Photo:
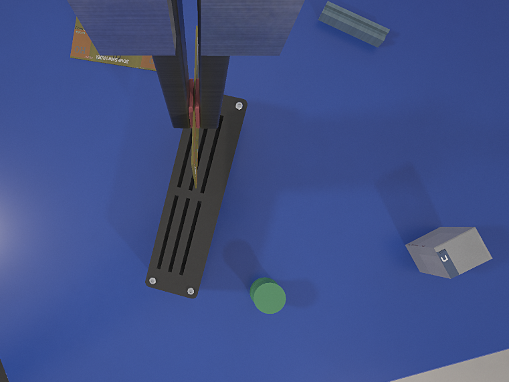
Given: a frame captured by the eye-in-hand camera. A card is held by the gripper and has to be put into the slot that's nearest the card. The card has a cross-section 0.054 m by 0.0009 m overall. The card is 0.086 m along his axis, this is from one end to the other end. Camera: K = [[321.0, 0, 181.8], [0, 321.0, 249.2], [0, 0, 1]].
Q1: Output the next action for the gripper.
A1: Swing the card's top 2° to the left, pivoting on its bottom. Twist it 12° clockwise, as seen from its top. Shift the card 1.0 mm to the right and 0.7 mm toward the top of the picture. Then push it straight in.
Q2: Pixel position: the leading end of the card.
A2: [197, 147]
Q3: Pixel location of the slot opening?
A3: [200, 151]
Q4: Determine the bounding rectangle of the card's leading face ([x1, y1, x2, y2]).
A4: [195, 108, 199, 186]
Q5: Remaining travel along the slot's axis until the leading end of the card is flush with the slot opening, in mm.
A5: Hard to tell when looking along the axis: about 8 to 33 mm. A side view would help.
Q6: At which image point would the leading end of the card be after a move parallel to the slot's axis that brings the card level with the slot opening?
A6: [198, 152]
